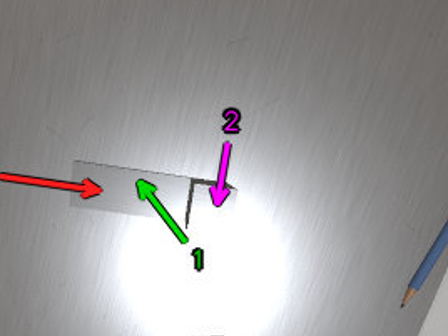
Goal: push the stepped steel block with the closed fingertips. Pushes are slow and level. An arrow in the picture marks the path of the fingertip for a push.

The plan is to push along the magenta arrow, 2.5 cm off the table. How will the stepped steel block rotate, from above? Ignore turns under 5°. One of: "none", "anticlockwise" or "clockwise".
clockwise
